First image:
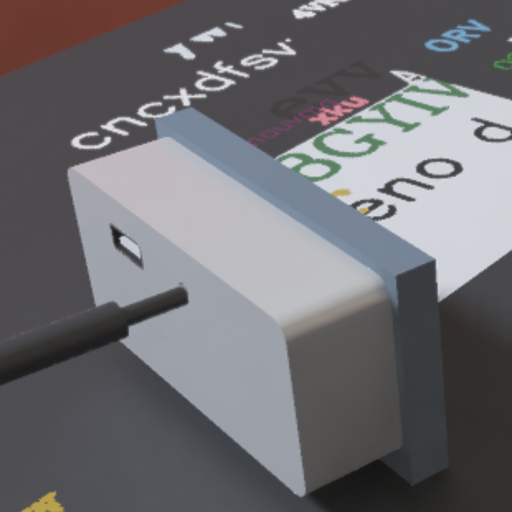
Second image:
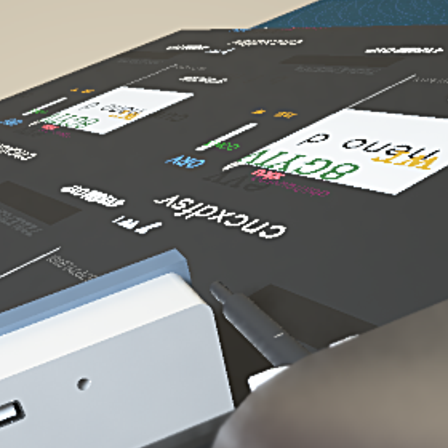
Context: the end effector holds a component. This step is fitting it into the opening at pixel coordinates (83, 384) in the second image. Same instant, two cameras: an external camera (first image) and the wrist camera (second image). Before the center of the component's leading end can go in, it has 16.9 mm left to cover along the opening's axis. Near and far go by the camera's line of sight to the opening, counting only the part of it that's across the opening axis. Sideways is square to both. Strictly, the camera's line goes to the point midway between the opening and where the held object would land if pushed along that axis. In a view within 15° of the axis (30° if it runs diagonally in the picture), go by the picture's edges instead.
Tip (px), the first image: (183, 295)
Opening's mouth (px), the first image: (183, 290)
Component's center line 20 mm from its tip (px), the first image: (75, 335)
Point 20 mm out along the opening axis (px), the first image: (93, 325)
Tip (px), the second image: (216, 287)
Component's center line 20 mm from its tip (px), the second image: (250, 320)
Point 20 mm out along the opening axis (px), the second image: (102, 423)
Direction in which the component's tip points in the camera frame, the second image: [-0.29, -0.45, 0.84]
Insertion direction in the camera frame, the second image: [-0.30, -0.47, 0.83]
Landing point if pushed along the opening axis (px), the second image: (191, 263)
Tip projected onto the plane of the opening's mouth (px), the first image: (267, 262)
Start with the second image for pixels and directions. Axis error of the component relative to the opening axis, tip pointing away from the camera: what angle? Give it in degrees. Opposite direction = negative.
1
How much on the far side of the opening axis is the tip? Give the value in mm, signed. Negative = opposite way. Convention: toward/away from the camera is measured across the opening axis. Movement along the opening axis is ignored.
-12
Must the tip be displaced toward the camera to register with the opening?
No
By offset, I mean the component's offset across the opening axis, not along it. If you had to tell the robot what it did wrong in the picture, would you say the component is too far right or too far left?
I'd say it's too far right.
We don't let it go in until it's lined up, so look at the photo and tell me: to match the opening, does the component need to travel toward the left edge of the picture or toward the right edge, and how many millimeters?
Toward the left edge, 42 mm
